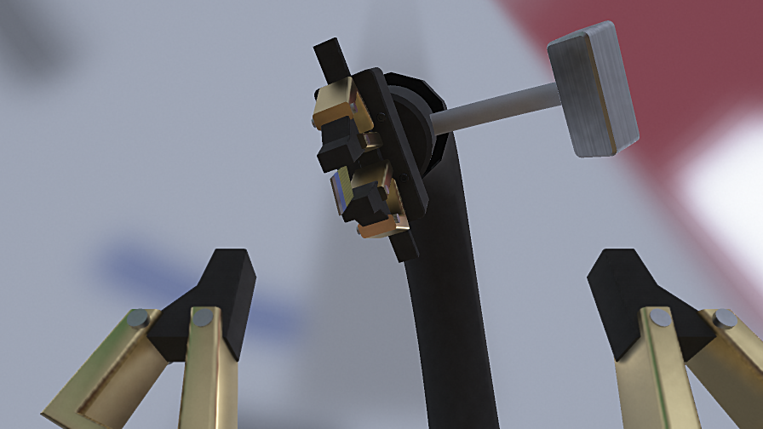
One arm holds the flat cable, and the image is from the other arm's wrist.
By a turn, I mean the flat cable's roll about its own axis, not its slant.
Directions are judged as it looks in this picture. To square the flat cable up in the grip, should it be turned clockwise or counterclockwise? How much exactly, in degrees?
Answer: Counterclockwise, 9.0°
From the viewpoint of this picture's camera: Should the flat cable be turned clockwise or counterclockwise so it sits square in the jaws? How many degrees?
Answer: Counterclockwise, 9.0°
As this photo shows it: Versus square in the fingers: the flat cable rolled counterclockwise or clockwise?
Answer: Clockwise
